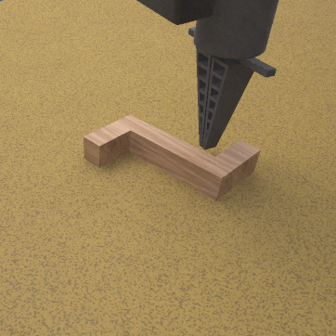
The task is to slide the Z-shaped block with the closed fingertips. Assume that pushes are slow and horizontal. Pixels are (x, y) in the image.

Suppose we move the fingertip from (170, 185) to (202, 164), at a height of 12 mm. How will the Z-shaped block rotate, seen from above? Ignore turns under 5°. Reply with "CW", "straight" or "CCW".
CCW
